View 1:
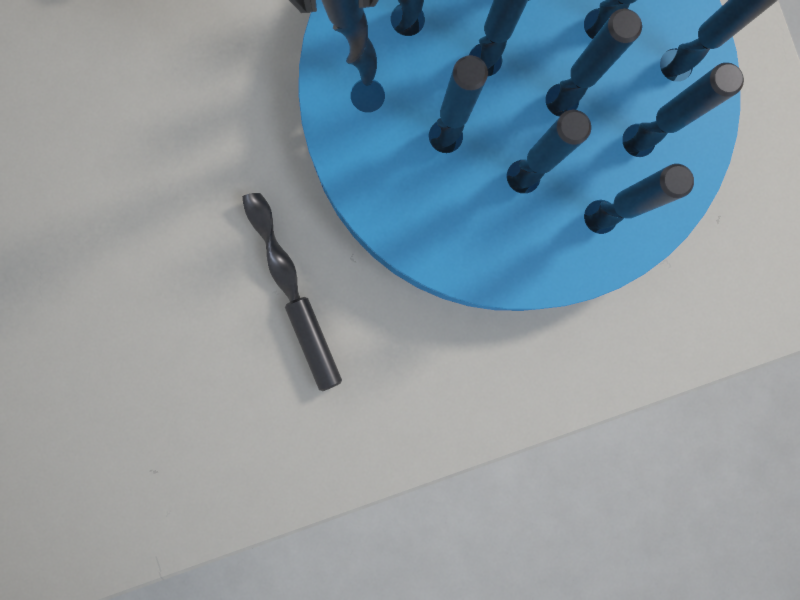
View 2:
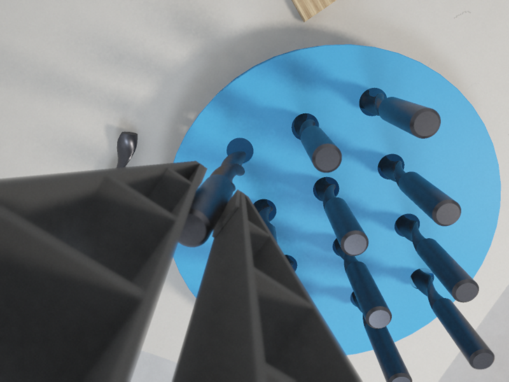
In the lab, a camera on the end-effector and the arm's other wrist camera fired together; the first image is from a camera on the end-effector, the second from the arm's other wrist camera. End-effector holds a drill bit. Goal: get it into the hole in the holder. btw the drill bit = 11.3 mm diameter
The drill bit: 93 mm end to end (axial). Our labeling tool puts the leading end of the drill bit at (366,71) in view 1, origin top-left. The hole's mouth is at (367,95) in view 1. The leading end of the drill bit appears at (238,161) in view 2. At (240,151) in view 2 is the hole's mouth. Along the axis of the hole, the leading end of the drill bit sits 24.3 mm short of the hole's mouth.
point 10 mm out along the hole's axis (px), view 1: (367,86)
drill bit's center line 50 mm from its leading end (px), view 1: (346,13)
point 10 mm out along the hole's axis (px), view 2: (239,155)
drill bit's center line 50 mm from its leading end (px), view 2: (219,187)
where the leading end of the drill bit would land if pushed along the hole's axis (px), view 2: (239,149)
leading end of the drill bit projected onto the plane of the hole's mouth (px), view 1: (366,94)

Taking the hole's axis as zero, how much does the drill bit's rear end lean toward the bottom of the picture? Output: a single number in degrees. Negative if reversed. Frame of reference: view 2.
-3

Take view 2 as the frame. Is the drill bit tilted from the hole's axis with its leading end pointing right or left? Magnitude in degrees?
right, 6°
